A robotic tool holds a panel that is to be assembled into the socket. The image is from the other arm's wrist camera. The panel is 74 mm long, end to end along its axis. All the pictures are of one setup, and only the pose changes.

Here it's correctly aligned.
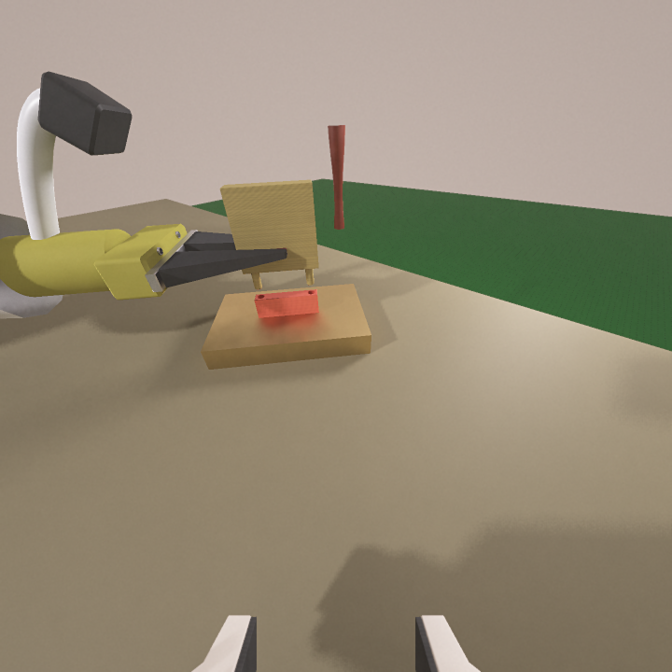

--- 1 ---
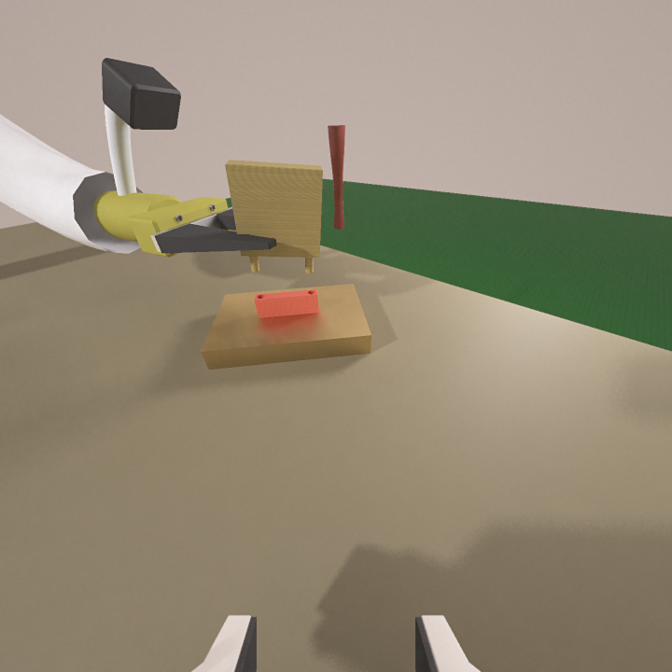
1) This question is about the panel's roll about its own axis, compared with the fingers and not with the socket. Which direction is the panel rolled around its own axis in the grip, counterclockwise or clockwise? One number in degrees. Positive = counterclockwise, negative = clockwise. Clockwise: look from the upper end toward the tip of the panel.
30
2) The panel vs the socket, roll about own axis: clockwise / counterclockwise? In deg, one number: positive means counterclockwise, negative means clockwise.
0
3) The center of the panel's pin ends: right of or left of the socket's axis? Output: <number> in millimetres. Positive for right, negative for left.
0.3
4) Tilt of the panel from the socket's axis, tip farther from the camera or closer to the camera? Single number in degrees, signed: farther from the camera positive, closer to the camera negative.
6
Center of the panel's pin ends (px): (282, 271)
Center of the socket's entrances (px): (286, 294)
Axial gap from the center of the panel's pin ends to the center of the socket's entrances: 18.9 mm

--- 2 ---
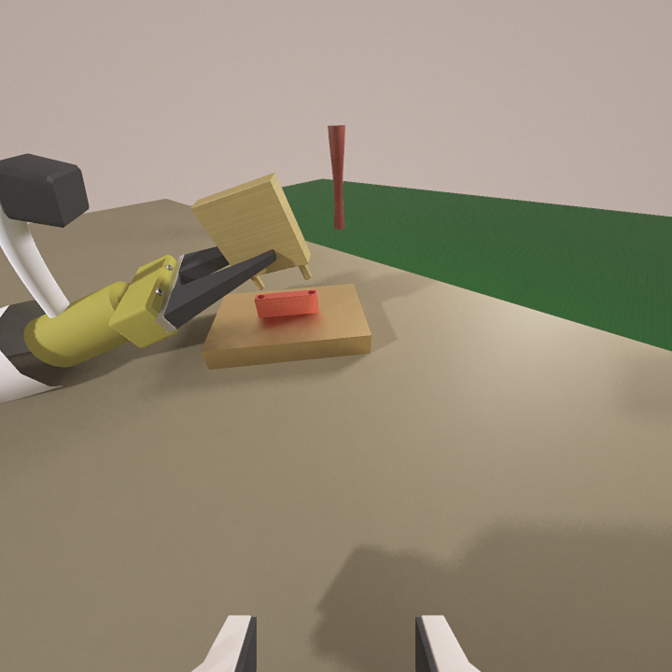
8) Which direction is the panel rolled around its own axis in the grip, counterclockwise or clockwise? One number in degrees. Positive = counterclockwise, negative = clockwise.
-20
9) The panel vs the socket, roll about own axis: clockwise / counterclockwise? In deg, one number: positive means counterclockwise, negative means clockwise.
-13
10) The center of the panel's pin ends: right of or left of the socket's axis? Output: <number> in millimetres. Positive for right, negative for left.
0.0
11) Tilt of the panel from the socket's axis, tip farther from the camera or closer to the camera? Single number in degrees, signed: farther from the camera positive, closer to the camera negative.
6
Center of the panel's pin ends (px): (284, 283)
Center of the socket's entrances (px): (286, 294)
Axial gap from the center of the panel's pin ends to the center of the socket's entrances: 10.6 mm

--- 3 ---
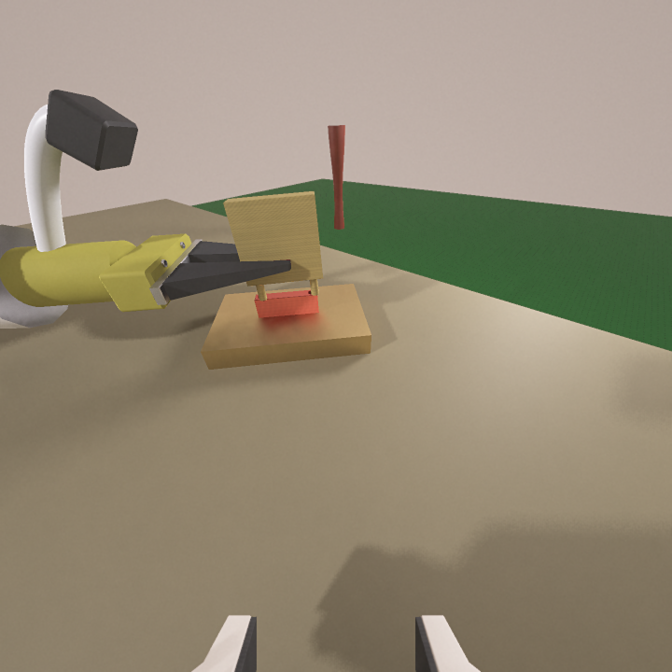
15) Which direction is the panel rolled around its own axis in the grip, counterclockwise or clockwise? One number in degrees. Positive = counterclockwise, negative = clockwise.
0
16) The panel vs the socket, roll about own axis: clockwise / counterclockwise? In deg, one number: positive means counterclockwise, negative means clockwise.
-1
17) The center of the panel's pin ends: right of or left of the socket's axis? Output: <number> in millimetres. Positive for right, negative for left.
2.3
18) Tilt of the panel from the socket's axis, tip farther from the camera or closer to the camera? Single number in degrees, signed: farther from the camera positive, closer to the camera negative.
-2
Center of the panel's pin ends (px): (289, 296)
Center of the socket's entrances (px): (286, 294)
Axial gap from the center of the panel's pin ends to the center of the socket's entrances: 1.2 mm

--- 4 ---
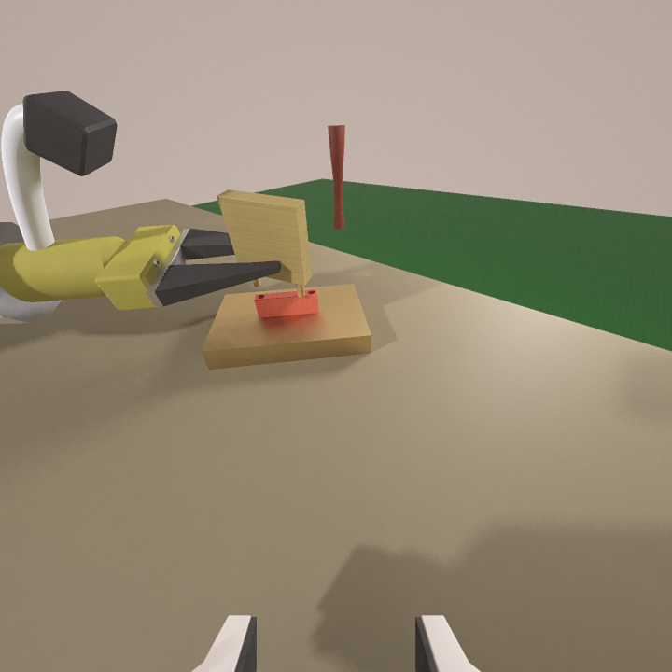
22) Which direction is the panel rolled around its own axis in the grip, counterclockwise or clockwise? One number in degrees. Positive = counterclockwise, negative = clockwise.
-27
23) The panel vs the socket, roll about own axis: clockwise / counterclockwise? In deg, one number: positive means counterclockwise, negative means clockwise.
-27
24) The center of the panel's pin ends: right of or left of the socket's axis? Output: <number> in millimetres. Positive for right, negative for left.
-5.3
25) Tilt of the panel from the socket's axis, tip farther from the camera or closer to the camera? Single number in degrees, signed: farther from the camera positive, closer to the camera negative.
9
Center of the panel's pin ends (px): (278, 290)
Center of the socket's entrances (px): (286, 294)
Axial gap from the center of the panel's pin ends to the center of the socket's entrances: 2.1 mm

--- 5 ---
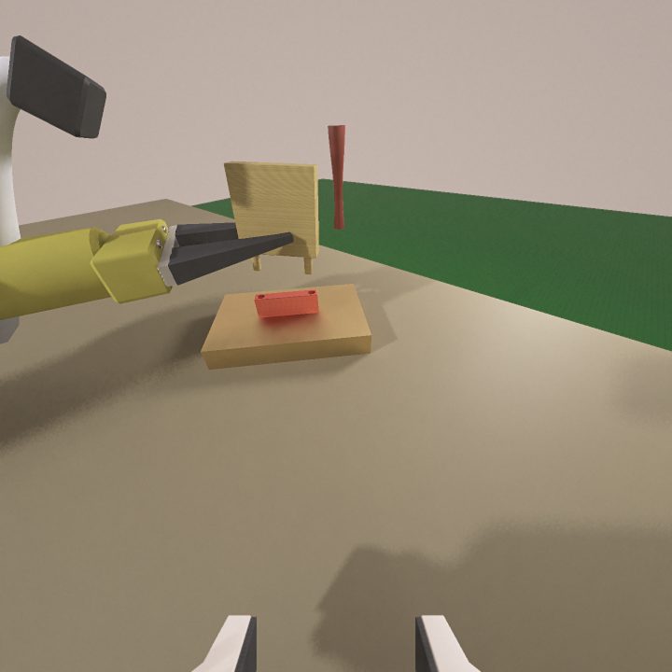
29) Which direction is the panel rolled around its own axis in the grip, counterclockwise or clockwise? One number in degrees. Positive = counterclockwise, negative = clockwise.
-29
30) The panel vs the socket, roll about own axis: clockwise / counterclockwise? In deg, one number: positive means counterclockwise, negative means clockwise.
-13
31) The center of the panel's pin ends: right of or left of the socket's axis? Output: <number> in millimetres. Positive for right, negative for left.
0.4
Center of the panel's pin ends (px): (282, 271)
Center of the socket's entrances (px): (286, 294)
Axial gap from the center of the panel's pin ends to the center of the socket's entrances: 18.4 mm

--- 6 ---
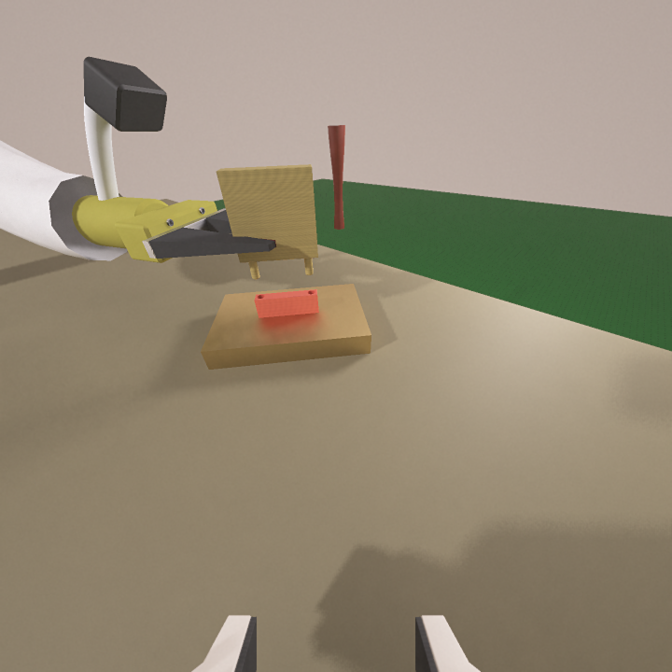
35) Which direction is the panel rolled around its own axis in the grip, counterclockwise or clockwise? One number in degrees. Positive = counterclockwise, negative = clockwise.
25
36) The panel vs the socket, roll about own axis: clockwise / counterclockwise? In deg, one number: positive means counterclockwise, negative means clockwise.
0
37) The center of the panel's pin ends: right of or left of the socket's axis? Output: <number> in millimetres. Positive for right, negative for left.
0.0
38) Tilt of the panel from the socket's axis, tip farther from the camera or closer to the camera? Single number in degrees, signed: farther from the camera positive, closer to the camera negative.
0
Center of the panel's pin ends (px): (283, 276)
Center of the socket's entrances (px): (286, 294)
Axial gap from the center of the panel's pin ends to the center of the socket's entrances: 16.9 mm
